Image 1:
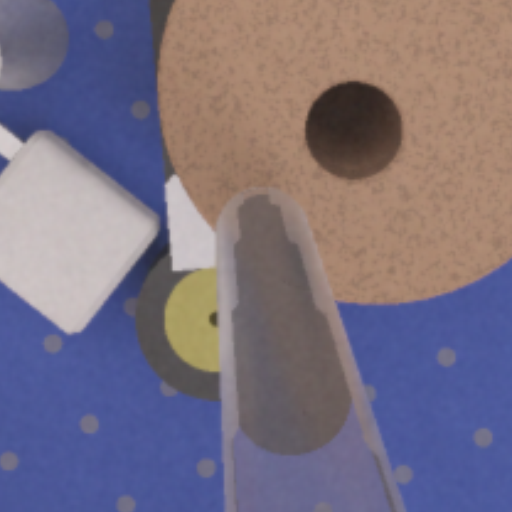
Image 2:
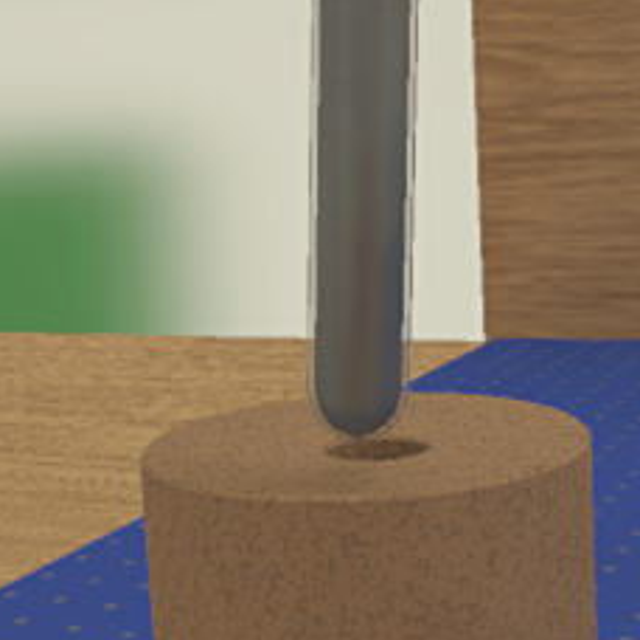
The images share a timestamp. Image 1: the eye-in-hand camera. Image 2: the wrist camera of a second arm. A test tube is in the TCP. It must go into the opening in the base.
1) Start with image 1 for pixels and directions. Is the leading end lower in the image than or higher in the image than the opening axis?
Lower

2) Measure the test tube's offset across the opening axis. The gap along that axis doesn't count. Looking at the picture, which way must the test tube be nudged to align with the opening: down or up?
Up

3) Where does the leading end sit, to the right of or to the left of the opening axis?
Left

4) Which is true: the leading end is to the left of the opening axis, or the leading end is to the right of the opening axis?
Left

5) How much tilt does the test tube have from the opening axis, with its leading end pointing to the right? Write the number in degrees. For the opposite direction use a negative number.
-3.4

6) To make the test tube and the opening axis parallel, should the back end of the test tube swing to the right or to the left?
Left

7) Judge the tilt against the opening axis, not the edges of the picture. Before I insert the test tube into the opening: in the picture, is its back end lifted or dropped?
Dropped

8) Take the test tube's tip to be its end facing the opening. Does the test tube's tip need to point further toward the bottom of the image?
Yes
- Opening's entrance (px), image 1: [354, 131]
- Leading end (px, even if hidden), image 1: [259, 221]
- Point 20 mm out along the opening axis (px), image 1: [364, 153]
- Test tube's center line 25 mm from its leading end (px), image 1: [269, 273]
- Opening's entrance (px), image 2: [376, 447]
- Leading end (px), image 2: [357, 440]
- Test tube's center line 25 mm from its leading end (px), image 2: [360, 267]
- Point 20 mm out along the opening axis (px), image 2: [370, 323]
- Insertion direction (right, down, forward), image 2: [0.06, 0.98, 0.16]
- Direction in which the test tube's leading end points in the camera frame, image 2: [-0.01, 0.99, 0.16]
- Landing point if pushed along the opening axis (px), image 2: [359, 481]
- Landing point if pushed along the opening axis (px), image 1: [260, 212]

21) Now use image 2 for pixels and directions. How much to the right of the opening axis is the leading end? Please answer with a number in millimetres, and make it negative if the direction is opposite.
-3

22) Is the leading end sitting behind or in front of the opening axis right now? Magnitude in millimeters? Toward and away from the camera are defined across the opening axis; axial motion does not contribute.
21 mm in front

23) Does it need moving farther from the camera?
Yes.
